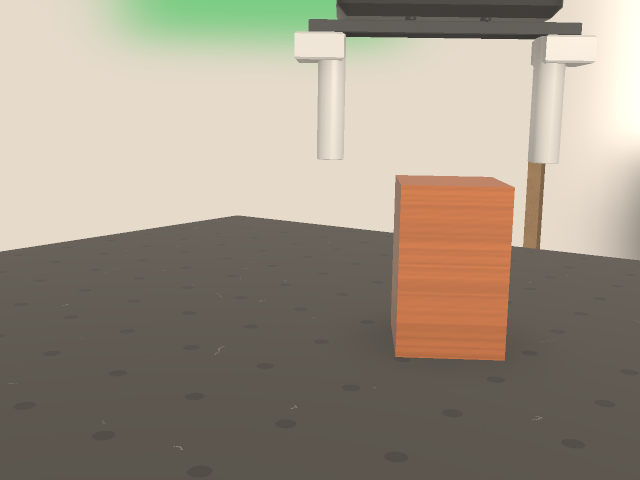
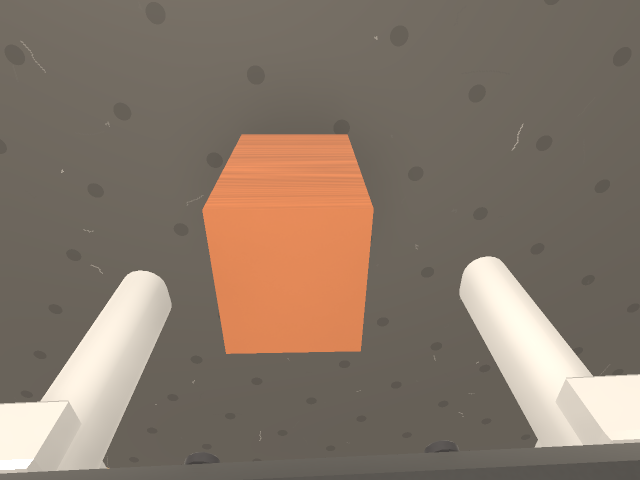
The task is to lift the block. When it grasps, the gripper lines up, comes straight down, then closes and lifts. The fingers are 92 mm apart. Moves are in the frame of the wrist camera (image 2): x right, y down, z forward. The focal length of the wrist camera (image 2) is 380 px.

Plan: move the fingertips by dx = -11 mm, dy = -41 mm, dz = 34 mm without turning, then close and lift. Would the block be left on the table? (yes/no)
no

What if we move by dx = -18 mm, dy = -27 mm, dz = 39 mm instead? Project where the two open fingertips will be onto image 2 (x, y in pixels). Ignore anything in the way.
(163, 215) and (384, 207)

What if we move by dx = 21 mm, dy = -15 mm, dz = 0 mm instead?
(236, 246) and (526, 234)

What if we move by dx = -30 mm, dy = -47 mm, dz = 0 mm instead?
(73, 145) and (365, 134)

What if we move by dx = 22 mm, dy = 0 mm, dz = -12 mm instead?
(230, 299) and (552, 286)

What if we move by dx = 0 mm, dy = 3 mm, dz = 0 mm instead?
(169, 303) and (460, 291)

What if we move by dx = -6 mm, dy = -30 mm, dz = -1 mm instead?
(148, 197) and (441, 186)

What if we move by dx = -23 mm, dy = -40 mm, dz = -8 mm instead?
(78, 160) and (391, 149)

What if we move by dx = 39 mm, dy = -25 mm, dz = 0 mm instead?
(292, 215) and (581, 203)
